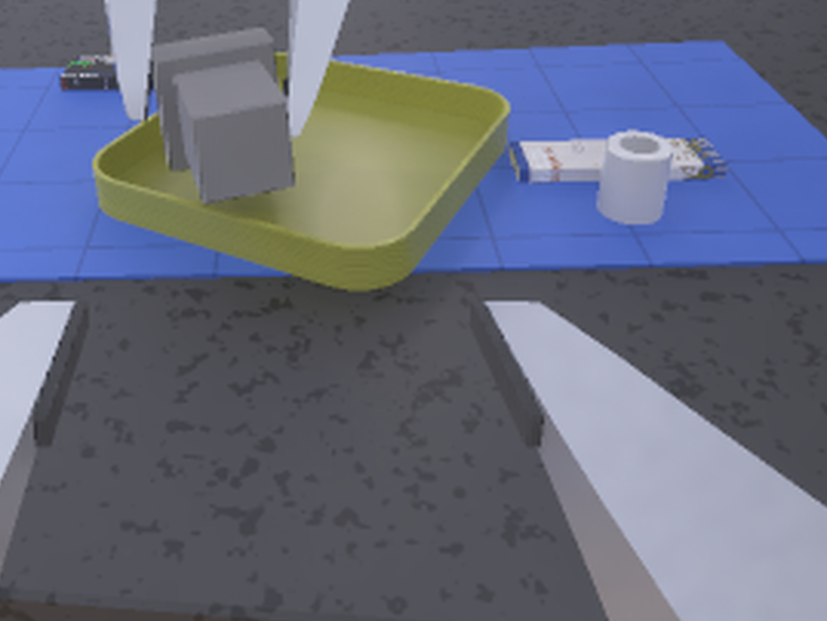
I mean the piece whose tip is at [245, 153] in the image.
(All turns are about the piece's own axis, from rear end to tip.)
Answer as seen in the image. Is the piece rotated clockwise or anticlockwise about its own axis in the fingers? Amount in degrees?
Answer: 18 deg anticlockwise

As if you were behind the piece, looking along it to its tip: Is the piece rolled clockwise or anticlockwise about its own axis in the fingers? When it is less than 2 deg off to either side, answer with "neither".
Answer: Clockwise

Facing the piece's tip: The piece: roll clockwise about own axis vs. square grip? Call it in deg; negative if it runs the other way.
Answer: -18
